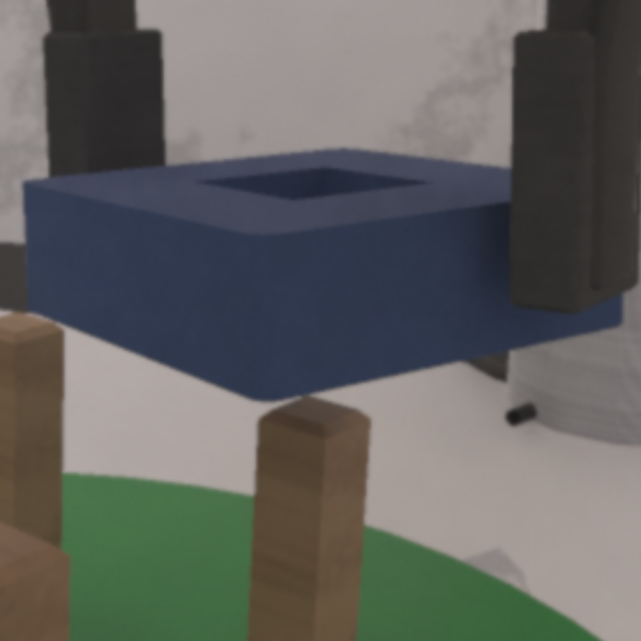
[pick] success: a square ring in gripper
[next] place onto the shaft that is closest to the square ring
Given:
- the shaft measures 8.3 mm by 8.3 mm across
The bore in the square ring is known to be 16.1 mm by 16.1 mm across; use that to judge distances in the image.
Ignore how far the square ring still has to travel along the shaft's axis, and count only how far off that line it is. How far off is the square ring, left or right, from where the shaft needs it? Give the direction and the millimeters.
1 mm left

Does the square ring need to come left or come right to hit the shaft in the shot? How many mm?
Right, 1 mm

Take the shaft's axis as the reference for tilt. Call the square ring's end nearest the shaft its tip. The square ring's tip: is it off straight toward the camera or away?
Toward, by 2.2°.

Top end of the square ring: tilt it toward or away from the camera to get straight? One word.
toward

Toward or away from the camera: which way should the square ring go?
Away from the camera

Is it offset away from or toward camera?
Toward

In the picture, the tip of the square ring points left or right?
right
